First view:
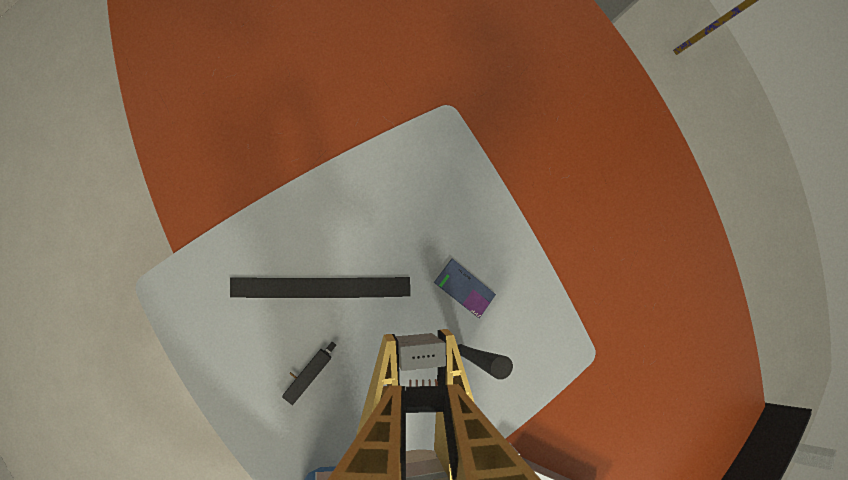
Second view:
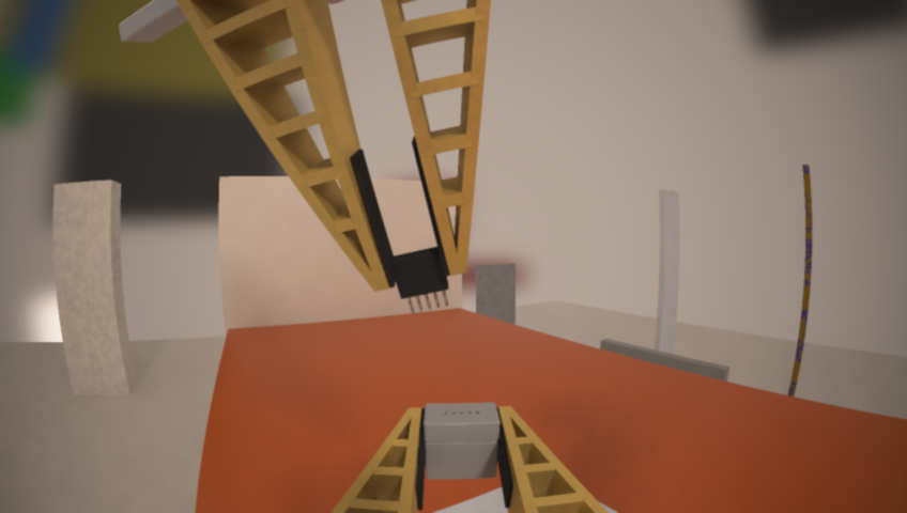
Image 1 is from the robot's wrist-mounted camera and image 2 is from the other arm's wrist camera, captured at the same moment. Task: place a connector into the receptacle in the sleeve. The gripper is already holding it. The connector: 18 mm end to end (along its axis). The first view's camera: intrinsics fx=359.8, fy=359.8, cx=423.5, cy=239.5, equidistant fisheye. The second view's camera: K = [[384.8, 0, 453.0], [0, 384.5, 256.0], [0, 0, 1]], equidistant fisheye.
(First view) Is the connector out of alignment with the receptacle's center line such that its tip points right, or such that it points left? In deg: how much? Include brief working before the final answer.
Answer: Tip at [423, 380]
10 mm back along its center line: [424, 395]
If it were straight, that would be at [429, 388]
The difference has a component of 5.2 px left
At about 2.59 px/mm, that's 5.2 / 2.59 = 2.0 mm
Its tail end leans asin(2.0 / 10) = 12° that way, so its tip points right
Answer: Right, 12°
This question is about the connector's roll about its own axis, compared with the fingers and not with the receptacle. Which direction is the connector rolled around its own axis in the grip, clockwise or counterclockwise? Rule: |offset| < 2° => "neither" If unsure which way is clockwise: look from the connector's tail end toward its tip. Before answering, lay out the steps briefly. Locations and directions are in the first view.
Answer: Across its tip, its midline runs from [409, 380] to [436, 379]
Square in the fingers, that would run from [409, 380] to [436, 379]
So it's rolled about 0°
Answer: neither
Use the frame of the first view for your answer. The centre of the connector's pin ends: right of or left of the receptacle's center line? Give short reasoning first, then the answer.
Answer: Tip at [423, 380], receptacle at [423, 356]
Gap along the axis ≈ 34.5 mm
Pushed straight in, it lands at [405, 357]
Its miss has a component of 18.2 px left
Scale that way ≈ 1.98 px/mm
Offset = 18.2 / 1.98 = 9.2 mm
Answer: Left
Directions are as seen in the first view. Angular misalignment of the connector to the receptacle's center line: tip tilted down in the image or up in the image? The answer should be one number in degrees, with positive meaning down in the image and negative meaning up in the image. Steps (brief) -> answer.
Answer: Tip at [423, 380]
10 mm back along its center line: [424, 395]
If it were straight, that would be at [429, 388]
The difference has a component of 7.3 px down in the image
At about 2.41 px/mm, that's 7.3 / 2.41 = 3.0 mm
Its tail end leans asin(3.0 / 10) = 17° that way, so its tip points up in the image
Answer: -17
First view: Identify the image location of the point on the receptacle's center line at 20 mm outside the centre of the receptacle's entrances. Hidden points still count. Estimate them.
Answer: [434, 368]
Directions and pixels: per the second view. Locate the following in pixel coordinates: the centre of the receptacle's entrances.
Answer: [461, 412]
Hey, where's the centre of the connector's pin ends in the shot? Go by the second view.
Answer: [430, 308]
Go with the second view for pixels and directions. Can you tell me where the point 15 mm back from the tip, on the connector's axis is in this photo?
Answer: [417, 263]
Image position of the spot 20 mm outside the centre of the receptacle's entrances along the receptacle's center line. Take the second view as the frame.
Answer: [461, 355]
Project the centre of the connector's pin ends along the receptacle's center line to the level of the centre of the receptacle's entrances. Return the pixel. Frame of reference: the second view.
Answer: [432, 412]
